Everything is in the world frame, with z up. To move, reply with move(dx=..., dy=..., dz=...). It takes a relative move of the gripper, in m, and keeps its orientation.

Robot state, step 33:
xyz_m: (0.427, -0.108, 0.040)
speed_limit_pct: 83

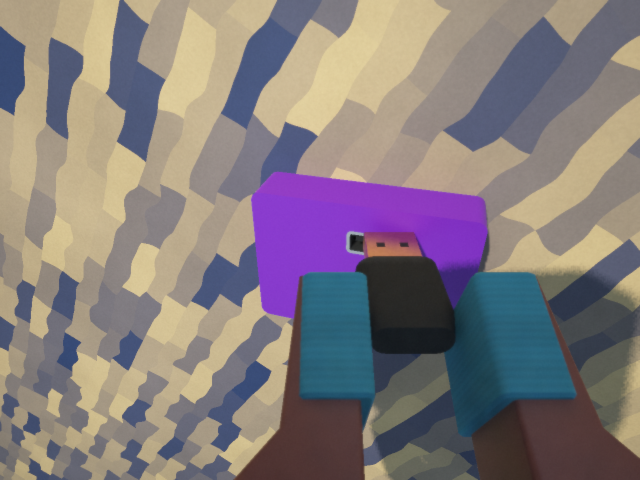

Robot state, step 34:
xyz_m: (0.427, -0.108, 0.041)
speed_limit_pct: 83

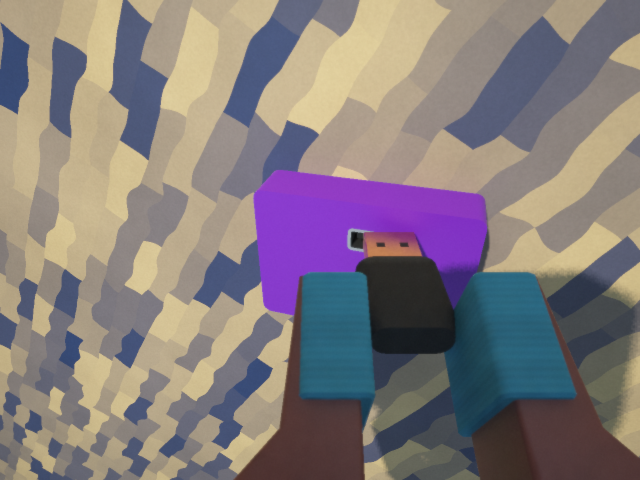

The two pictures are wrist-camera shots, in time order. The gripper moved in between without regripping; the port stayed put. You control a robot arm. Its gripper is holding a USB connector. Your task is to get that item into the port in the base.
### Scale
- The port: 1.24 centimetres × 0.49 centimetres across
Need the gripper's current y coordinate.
-0.108
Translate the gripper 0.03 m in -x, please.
move(dx=-0.030, dy=0.000, dz=0.000)
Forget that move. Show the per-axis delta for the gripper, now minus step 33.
(0.000, 0.000, 0.001)
